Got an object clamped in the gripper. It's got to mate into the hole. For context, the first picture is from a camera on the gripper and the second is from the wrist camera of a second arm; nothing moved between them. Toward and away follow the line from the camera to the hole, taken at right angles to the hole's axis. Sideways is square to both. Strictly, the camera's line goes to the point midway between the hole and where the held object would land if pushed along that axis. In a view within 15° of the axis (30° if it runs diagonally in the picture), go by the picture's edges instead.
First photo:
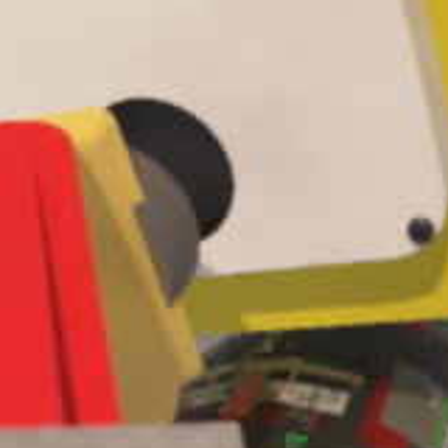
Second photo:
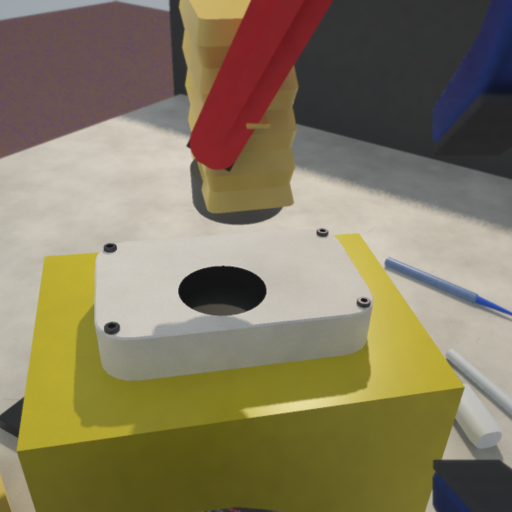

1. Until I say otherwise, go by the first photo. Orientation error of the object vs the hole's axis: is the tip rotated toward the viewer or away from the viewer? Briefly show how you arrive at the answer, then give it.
Tip at x=112, y=223
10 mm back along its center line: x=85, y=256
If it were straight, that would be at x=87, y=255
The difference has a component of 2.4 px away from the viewer
At about 5.26 px/mm, that's 2.4 / 5.26 = 0.5 mm
Its rear end leans asin(0.5 / 10) = 3° that way, so its tip points toward the viewer
So: Toward

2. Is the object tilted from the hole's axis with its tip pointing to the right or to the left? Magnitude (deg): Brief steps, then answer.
Tip at x=112, y=223
10 mm back along its center line: x=85, y=256
If it were straight, that would be at x=87, y=255
The difference has a component of 0.2 px to the left
At about 6.77 px/mm, that's 0.2 / 6.77 = 0.0 mm
Its rear end leans asin(0.0 / 10) = 0° that way
So: 0°

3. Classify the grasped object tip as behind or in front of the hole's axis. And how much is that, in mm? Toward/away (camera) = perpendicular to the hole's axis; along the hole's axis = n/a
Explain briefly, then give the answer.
The first photo: tip at x=112, y=223, hole at x=154, y=175
The second photo: tip at x=239, y=202, hole at x=222, y=289
Let g be the gap along the axis, d the offset away from the first photo's camera, and s the offset to the right in the first photo
s ≈ -0.2 mm
In the first photo it looks 9.8 mm out along the axis: 0.56 g + 0.83 d = 9.8
In the second photo it looks 28.0 mm out along the axis: 0.82 g - 0.4 d - 0.4 s = 28.0
Solving: g = 30.0 mm, d = -8.4 mm
So: In front, 8.4 mm
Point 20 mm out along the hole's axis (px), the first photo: x=111, y=227
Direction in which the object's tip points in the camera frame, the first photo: [0.43, -0.58, 0.70]
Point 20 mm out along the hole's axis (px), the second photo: x=222, y=238
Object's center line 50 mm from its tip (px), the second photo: x=235, y=38
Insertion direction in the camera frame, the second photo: [-0.06, 0.81, 0.59]
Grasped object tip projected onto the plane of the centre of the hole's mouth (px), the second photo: x=238, y=279
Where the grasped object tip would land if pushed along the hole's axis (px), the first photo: x=178, y=145

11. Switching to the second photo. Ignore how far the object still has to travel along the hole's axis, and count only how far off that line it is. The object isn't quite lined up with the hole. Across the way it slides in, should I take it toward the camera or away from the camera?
toward

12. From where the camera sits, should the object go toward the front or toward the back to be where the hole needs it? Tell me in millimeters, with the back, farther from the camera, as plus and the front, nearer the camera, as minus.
-6.1 mm
